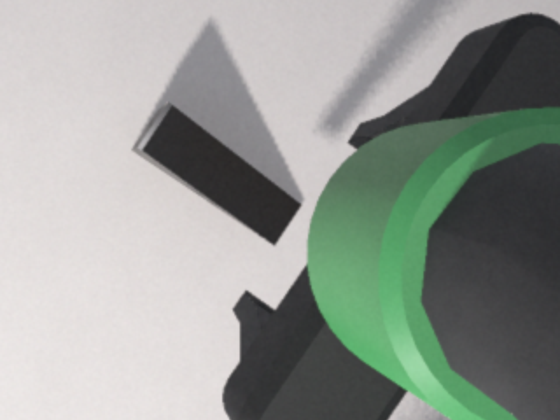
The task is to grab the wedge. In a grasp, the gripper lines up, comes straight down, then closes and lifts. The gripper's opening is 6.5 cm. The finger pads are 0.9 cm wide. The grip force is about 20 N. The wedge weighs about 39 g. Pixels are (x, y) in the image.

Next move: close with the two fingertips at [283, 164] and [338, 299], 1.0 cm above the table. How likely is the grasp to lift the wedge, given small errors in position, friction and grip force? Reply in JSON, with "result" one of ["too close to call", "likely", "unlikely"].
{"result": "unlikely"}
